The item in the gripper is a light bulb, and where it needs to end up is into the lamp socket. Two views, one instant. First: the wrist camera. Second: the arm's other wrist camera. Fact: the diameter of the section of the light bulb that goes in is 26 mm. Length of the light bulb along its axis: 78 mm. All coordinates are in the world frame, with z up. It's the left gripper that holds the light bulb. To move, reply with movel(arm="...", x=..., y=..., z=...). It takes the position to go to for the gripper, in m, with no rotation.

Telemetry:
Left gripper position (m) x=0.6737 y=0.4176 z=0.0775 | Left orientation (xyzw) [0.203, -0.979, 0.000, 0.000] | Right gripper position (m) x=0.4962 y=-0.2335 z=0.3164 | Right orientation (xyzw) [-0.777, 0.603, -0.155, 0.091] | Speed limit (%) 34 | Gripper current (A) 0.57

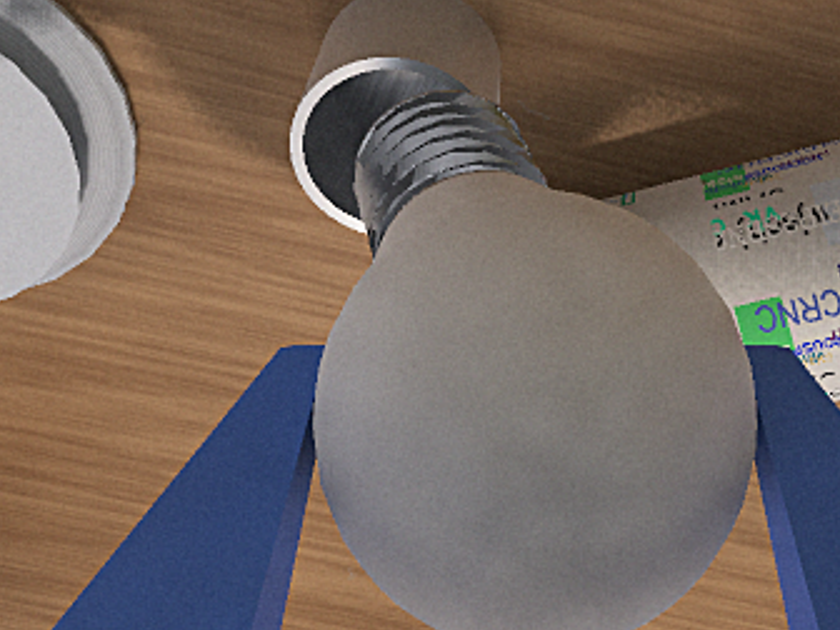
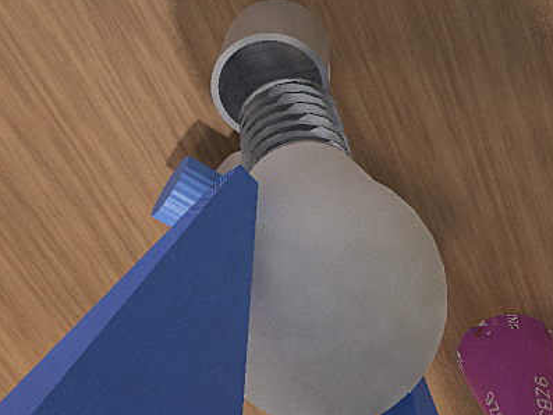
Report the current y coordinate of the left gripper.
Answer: 0.4176 m
